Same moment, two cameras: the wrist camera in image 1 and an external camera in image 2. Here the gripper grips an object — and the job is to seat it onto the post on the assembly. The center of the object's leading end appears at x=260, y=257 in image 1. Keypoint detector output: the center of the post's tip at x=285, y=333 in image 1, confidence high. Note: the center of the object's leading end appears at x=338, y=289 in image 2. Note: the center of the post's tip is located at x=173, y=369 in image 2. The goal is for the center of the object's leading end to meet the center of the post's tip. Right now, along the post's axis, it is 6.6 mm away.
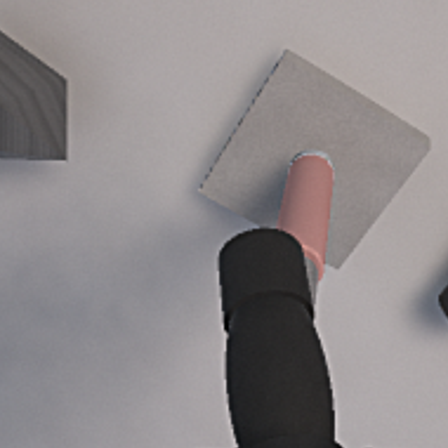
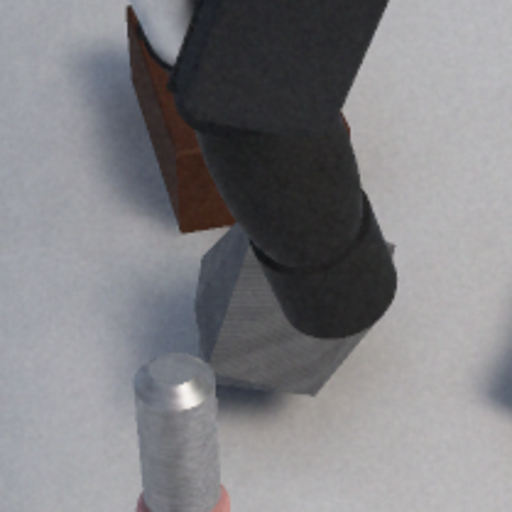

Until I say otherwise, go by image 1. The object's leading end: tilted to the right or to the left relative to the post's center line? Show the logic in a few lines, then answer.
Leading end at x=260, y=257
30 mm back along its center line: x=282, y=414
If it were straight, that would be at x=234, y=373
The difference has a component of 54.6 px to the right
At about 7.39 px/mm, that's 54.6 / 7.39 = 7.4 mm
Its back end leans asin(7.4 / 30) = 14° that way, so its leading end points to the left
Answer: left

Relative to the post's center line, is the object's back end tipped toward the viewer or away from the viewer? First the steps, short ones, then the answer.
Leading end at x=260, y=257
30 mm back along its center line: x=282, y=414
If it were straight, that would be at x=234, y=373
The difference has a component of 40.5 px away from the viewer
At about 5.61 px/mm, that's 40.5 / 5.61 = 7.2 mm
Its back end leans asin(7.2 / 30) = 14° that way, so its leading end points toward the viewer
Answer: away

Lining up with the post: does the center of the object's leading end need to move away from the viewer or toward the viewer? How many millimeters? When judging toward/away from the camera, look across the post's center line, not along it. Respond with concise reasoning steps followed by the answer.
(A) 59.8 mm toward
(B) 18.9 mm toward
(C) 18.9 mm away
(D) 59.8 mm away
Image 1: leading end at x=260, y=257, post at x=285, y=333
Image 2: leading end at x=338, y=289, post at x=173, y=369
Let g be the gap along the axis, d the offset away from image 1's camera, and s the offset to the right in image 1
s ≈ -6.6 mm
In image 1 it looks -11.5 mm out along the axis: 0.59 g + 0.81 d + 0.03 s = -11.5
In image 2 it looks 19.6 mm across the axis (right is positive): -0.99 d - 0.14 s = 19.6
Solving: g = 6.7 mm, d = -18.9 mm
Answer: C
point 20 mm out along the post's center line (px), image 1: x=275, y=405
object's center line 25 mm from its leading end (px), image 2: x=280, y=156
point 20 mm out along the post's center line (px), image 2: x=163, y=233
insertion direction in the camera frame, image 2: [0.02, 0.81, 0.58]
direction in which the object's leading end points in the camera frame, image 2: [0.26, 0.62, 0.74]
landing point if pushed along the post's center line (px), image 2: x=338, y=331
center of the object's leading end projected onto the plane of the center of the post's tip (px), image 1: x=265, y=237

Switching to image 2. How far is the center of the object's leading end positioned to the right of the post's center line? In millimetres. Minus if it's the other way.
19.3

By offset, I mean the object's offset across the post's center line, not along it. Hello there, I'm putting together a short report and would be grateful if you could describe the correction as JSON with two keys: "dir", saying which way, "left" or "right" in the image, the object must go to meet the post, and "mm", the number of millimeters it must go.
{"dir": "left", "mm": 19.3}
